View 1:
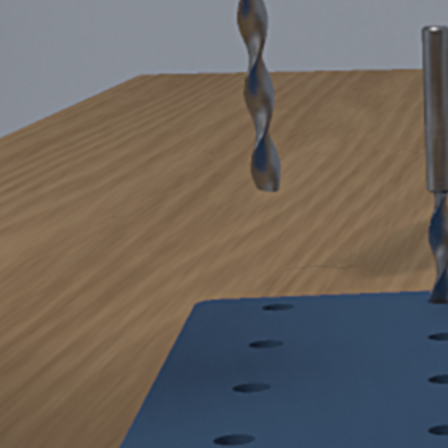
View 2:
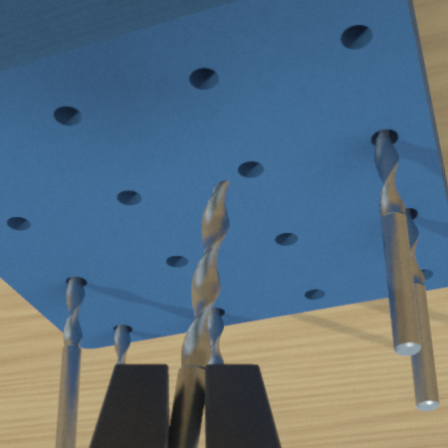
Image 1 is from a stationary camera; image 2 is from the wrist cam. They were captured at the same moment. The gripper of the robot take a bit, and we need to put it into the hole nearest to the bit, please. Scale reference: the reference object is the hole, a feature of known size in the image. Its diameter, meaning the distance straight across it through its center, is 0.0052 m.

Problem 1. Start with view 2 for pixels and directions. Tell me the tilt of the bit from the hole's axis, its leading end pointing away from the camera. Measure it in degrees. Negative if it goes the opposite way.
-0.2
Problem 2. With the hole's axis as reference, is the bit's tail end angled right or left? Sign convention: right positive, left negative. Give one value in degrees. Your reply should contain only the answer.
-7.6
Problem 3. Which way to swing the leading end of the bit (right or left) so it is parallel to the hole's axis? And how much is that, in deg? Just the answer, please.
7.6 degrees left
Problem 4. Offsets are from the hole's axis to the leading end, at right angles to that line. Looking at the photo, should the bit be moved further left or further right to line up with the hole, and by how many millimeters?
Further left, 2.7 mm
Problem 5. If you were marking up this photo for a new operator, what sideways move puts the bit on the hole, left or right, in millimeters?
Left, 2.7 mm
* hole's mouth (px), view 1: (266, 344)
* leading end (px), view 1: (267, 189)
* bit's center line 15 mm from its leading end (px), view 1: (258, 91)
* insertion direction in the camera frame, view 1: [0.02, 1.00, 0.09]
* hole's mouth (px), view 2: (204, 78)
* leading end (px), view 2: (221, 187)
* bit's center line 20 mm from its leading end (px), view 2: (205, 294)
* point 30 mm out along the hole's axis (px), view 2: (204, 224)
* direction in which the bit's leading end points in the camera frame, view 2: [0.13, -0.91, 0.40]
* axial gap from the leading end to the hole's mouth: 23.0 mm
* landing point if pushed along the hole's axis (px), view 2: (219, 78)
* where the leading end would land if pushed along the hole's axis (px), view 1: (272, 340)
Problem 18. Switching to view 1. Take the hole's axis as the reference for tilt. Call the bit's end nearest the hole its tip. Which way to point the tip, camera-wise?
Toward the camera.
